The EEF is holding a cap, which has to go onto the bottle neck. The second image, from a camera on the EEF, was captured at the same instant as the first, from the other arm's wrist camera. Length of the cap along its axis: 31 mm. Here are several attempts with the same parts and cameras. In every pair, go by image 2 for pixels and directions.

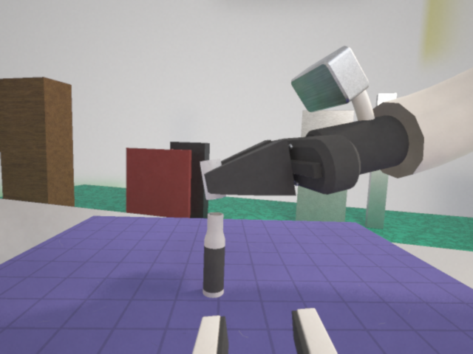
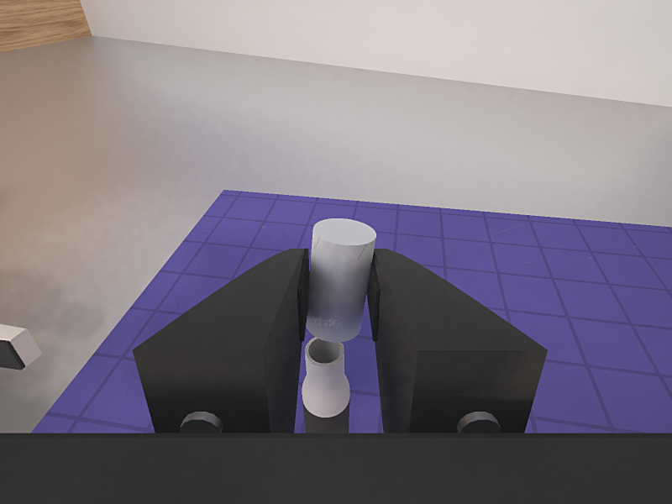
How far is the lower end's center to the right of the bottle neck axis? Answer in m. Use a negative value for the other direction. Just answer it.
+0.0028
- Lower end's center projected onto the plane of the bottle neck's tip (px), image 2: (333, 351)

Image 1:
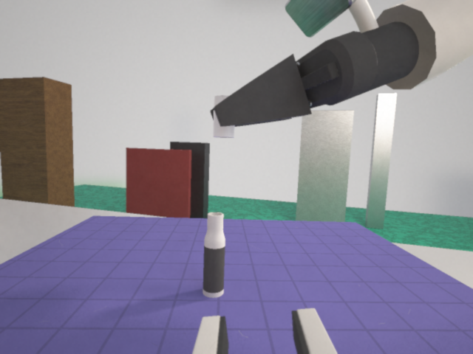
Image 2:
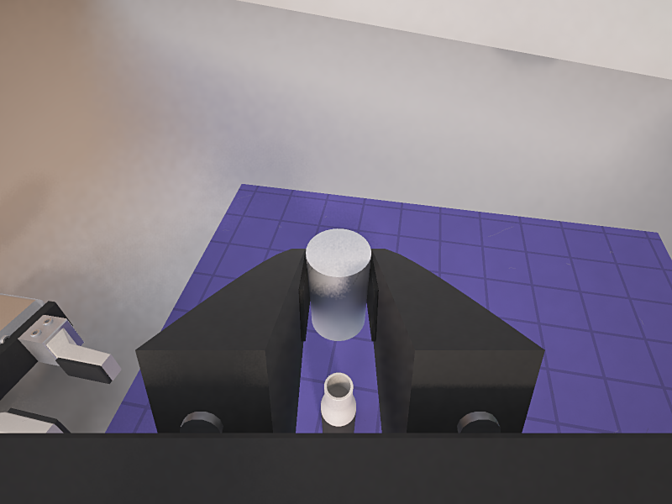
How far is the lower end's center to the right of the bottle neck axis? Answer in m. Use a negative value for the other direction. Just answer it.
-0.0003
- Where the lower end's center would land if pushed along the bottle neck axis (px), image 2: (337, 396)

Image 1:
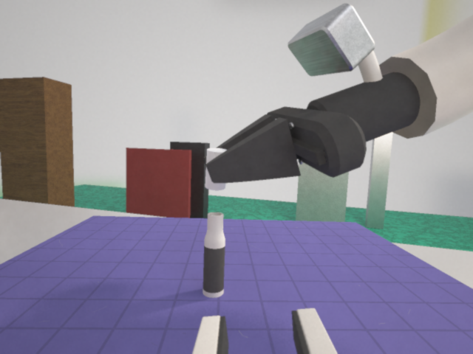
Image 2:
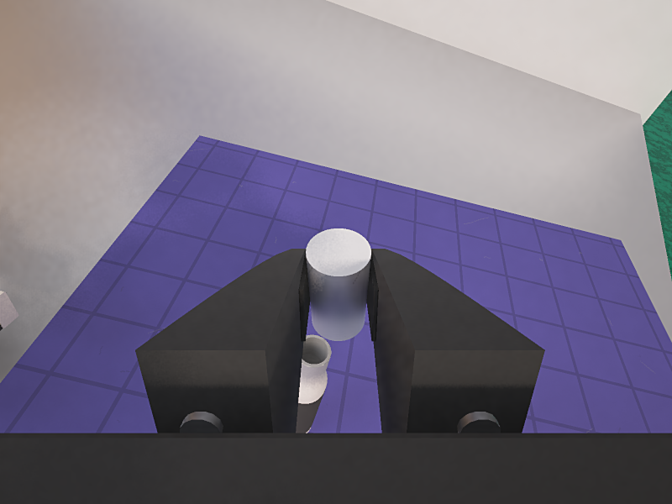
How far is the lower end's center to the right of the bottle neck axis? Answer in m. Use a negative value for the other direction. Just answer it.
+0.0048
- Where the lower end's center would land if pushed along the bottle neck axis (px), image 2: (327, 351)

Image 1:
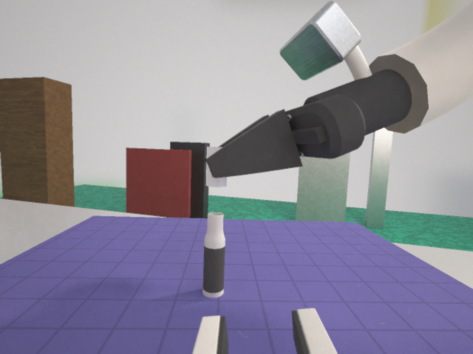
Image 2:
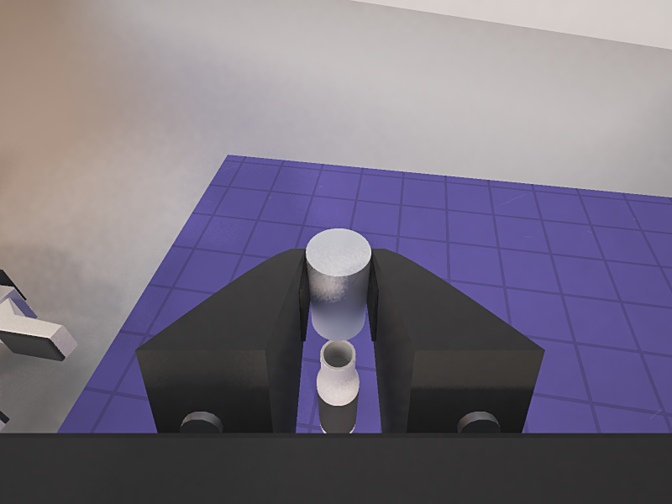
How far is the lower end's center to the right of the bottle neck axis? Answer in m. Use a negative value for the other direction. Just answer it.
0.0000
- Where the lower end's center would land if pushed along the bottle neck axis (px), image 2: (338, 353)
